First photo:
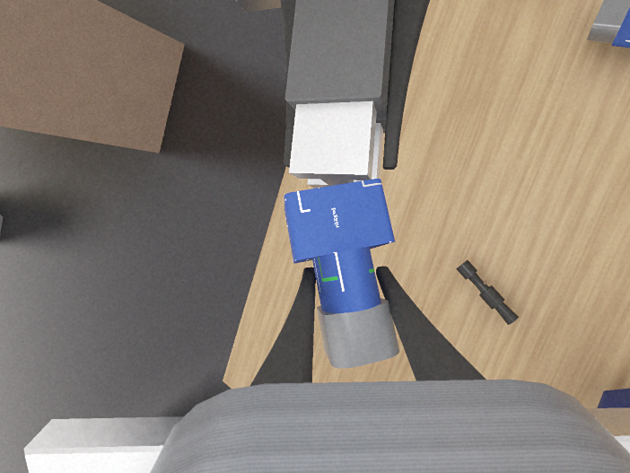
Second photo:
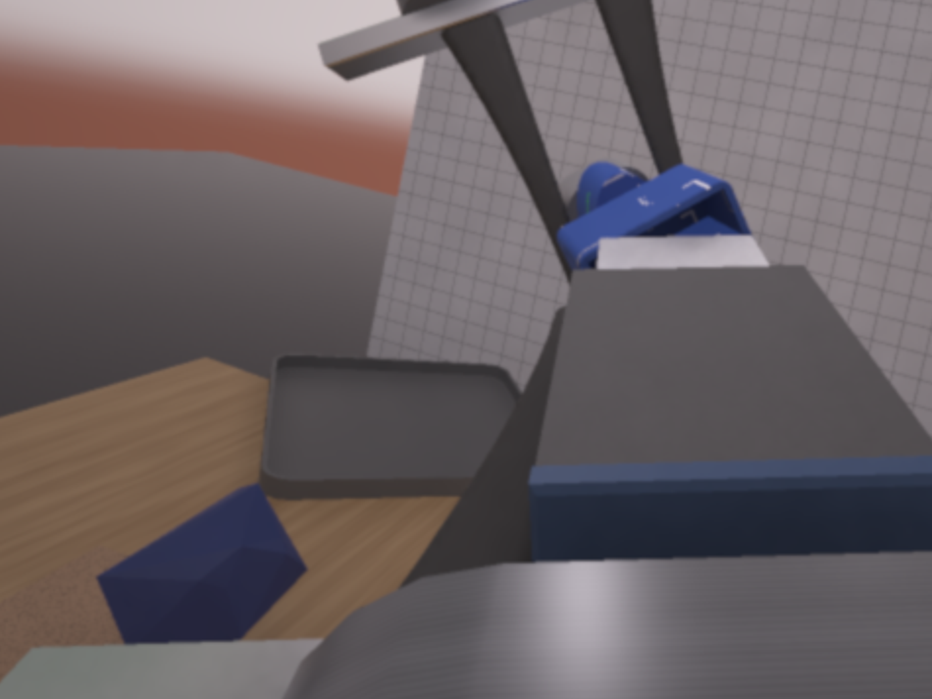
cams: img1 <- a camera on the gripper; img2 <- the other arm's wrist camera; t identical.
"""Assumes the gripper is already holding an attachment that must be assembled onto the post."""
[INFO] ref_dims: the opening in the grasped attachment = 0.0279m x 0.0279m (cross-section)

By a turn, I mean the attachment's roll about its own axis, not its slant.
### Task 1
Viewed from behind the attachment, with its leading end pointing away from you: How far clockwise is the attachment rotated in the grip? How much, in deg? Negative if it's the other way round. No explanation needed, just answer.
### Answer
6

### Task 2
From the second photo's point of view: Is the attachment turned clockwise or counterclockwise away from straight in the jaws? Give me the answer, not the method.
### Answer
counterclockwise

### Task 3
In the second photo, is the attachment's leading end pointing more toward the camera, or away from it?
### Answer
toward

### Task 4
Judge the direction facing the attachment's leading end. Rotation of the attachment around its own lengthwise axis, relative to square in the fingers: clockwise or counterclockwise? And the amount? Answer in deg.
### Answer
counterclockwise, 6 degrees
